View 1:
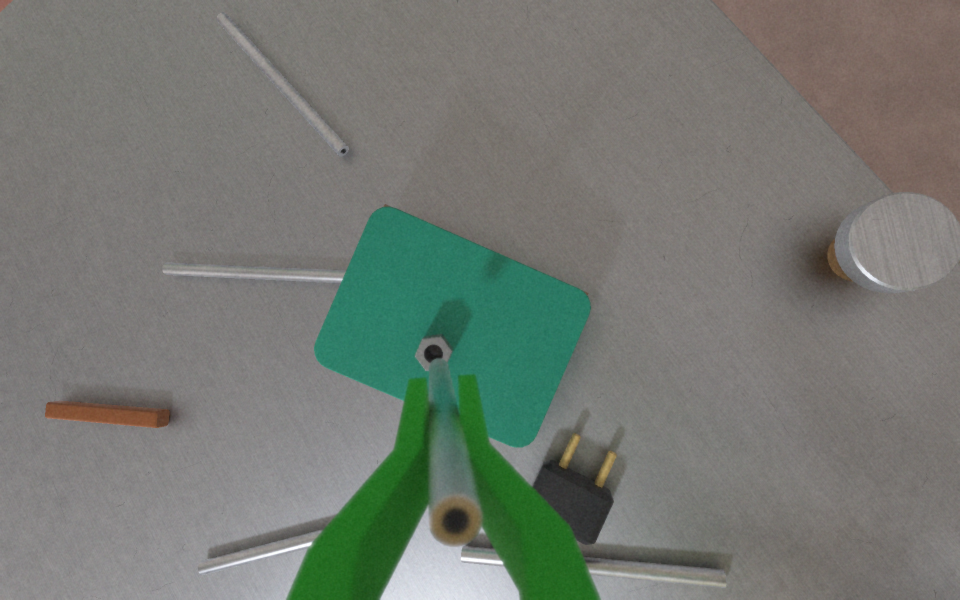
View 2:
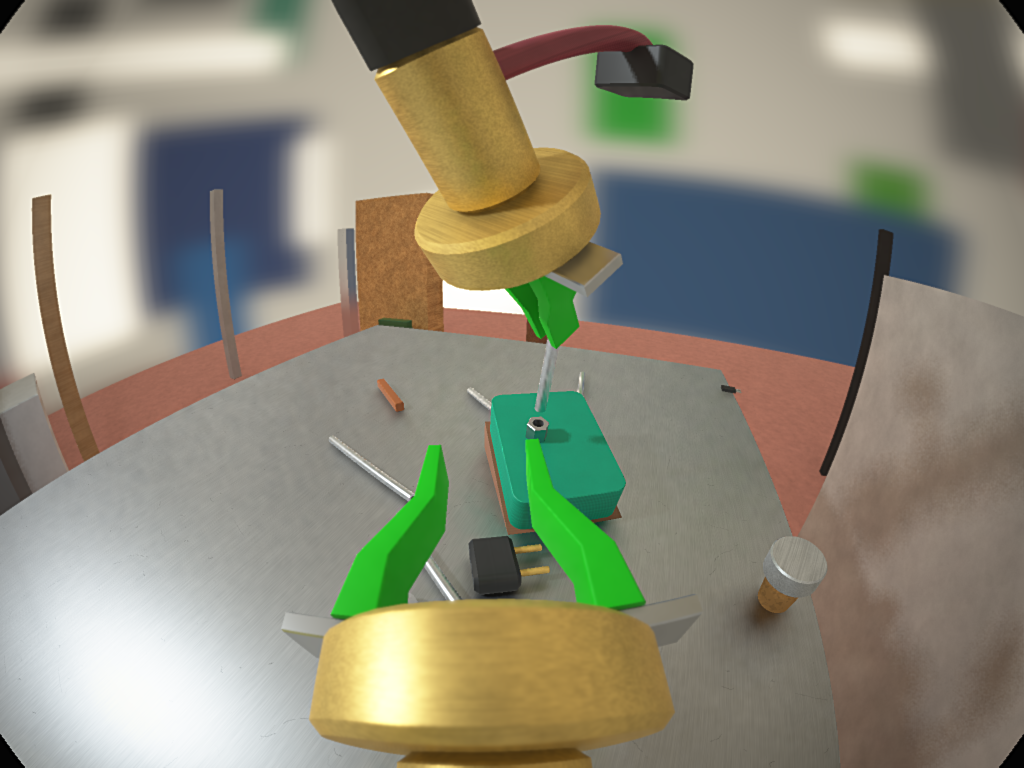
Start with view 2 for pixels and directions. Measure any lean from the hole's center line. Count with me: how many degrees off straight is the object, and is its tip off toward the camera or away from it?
4 degrees, away from the camera.

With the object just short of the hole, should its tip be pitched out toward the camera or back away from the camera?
Out toward the camera

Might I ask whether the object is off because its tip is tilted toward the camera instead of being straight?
No

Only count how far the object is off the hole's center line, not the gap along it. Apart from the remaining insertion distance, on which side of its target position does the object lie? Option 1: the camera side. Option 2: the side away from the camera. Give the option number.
1

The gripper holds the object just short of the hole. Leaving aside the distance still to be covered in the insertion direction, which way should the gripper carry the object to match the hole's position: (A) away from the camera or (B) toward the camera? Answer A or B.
A

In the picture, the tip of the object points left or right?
left

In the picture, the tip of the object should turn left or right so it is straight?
right

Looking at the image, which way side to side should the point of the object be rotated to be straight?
Right
